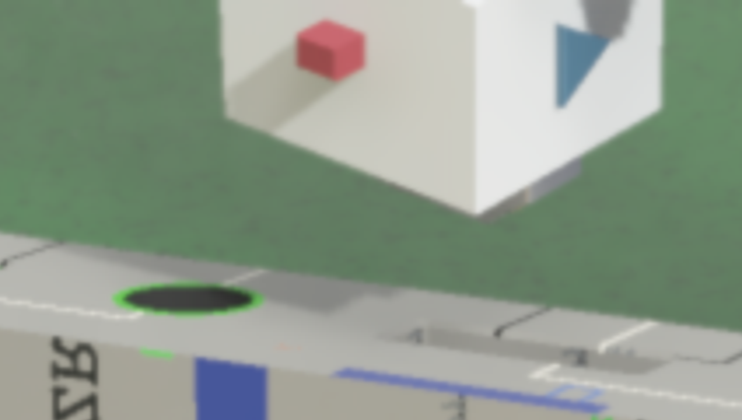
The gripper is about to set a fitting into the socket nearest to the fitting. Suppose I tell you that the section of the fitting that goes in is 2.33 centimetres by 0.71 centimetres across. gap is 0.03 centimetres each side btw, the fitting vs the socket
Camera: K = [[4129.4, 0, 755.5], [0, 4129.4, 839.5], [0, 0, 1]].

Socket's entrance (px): (527,346)
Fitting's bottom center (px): (444,193)
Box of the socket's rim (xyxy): [377, 319, 677, 373]
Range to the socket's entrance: 34.5 cm
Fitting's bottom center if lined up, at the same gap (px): (529,205)
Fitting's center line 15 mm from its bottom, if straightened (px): (445,10)
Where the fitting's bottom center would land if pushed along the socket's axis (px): (442,333)
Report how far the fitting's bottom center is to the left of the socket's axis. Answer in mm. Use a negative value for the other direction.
+7.0
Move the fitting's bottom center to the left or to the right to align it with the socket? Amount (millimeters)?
Right, 7.0 mm
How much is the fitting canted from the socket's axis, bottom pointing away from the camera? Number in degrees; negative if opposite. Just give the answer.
+17
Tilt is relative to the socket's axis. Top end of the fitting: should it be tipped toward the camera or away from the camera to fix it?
away
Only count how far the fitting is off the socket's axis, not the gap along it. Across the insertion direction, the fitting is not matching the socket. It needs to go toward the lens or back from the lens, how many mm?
Toward the lens, 4.0 mm.
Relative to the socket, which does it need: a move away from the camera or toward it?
toward
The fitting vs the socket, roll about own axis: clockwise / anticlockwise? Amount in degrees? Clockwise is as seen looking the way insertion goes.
Clockwise, 11°
